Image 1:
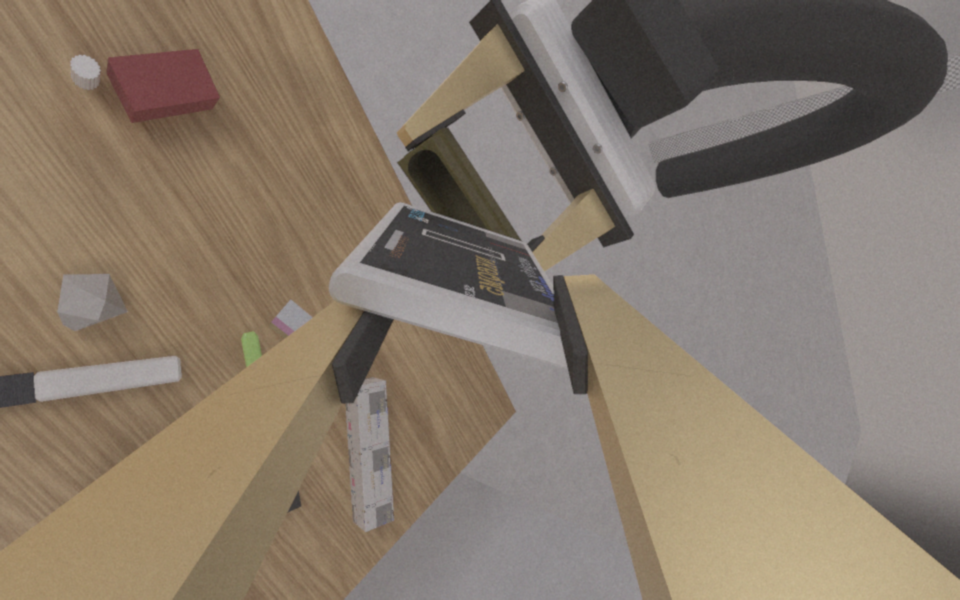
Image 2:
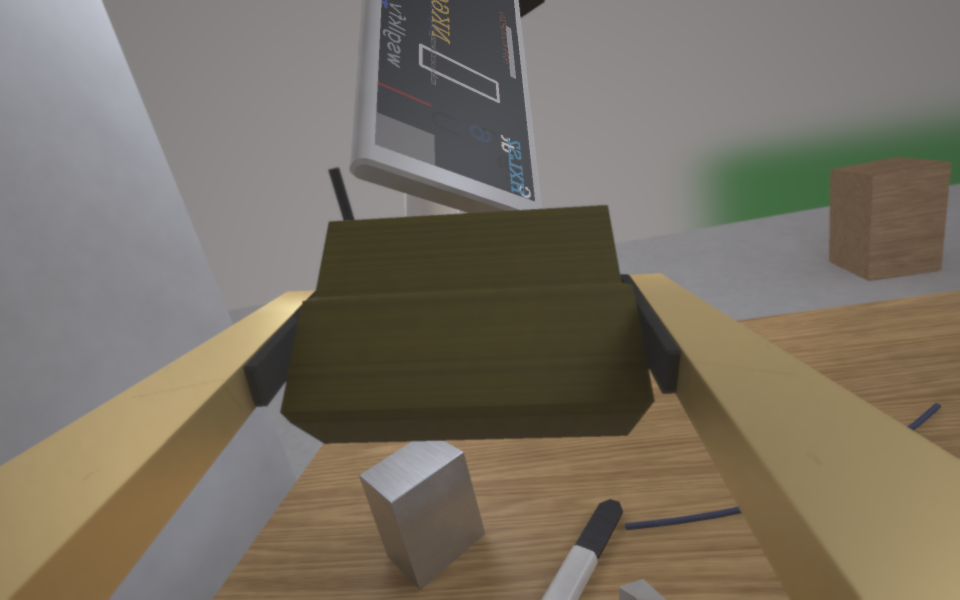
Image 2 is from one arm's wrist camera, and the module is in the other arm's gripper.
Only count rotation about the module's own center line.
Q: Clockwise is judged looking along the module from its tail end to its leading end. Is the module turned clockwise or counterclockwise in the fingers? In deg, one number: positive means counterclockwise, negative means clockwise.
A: -23

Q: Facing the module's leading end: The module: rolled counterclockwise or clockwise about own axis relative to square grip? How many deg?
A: Counterclockwise, 23 degrees
